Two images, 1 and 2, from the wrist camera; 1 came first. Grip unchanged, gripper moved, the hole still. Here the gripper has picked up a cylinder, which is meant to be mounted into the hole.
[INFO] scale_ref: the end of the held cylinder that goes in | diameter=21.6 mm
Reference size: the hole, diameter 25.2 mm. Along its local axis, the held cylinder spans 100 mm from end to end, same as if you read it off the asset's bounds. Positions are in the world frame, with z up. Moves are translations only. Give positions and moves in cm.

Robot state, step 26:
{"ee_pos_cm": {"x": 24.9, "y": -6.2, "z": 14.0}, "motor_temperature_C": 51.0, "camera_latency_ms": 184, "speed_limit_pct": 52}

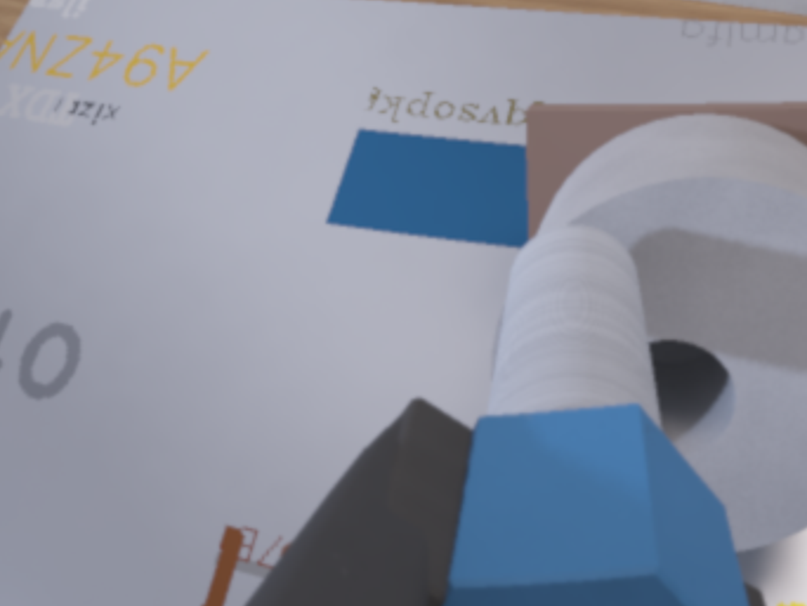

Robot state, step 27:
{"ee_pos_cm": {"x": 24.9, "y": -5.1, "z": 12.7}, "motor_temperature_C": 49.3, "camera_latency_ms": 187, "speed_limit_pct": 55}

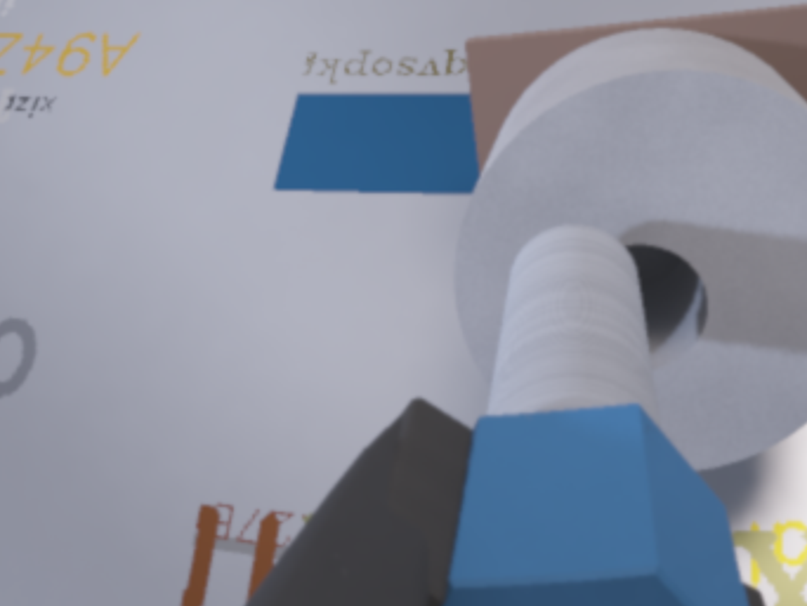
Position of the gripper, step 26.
{"x": 24.9, "y": -6.2, "z": 14.0}
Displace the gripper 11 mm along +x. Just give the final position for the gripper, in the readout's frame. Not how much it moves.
{"x": 26.0, "y": -5.1, "z": 12.7}
